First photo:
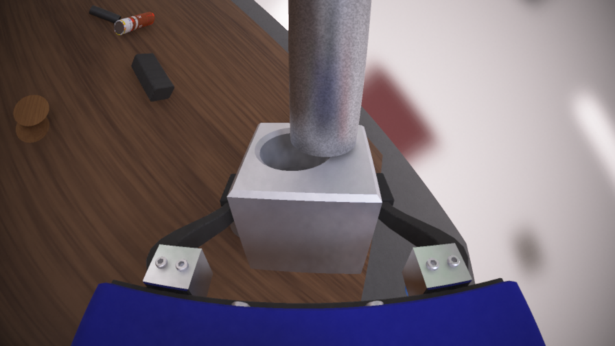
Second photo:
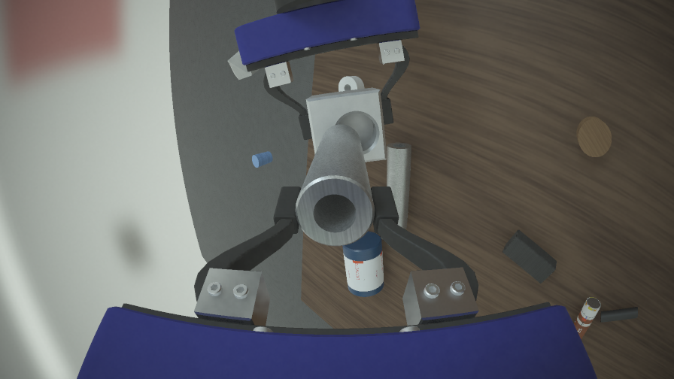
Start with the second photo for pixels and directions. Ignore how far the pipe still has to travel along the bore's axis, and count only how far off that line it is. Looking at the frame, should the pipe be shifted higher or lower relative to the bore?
Higher
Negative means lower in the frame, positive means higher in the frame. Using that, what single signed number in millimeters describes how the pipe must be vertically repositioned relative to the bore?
+7.5 mm
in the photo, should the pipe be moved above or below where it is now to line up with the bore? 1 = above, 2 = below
1
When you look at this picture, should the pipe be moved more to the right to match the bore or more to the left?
right
